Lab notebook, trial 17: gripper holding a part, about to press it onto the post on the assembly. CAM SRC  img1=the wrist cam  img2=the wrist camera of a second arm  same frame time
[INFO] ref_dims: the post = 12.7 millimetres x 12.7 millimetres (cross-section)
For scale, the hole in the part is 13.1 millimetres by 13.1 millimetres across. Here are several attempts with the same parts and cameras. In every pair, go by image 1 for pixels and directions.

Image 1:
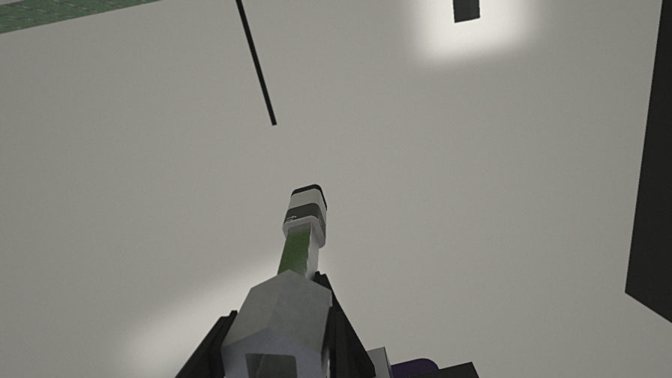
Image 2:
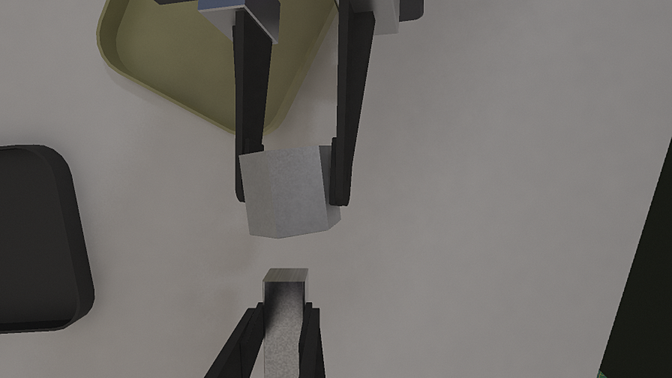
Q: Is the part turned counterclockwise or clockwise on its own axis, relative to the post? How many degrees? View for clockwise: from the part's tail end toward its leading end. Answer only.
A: 14.5° clockwise
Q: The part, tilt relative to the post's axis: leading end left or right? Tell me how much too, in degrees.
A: 6.0° right
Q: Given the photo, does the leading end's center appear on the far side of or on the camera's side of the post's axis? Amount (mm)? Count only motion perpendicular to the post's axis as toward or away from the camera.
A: 6.3 mm to the camera's side
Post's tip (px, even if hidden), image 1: (294, 297)
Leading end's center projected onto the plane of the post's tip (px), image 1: (296, 282)

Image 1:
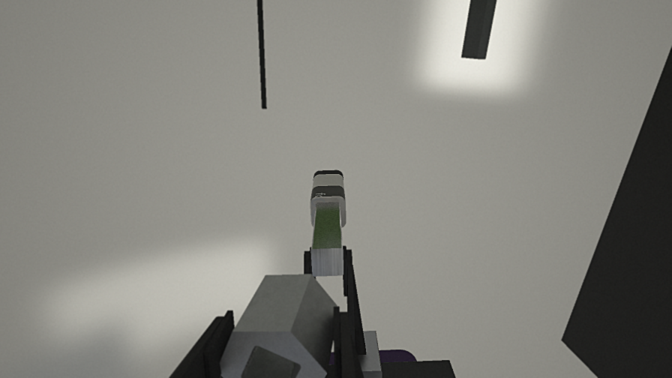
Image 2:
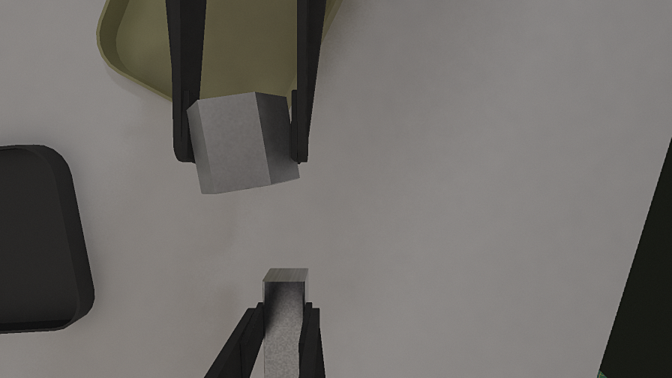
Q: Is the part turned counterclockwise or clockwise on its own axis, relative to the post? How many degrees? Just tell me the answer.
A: 25.0° clockwise
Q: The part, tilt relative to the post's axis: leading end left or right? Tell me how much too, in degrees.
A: 8.9° right
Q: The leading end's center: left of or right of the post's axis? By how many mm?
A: 10.4 mm left
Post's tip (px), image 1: (327, 262)
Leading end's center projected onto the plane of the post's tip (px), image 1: (301, 262)
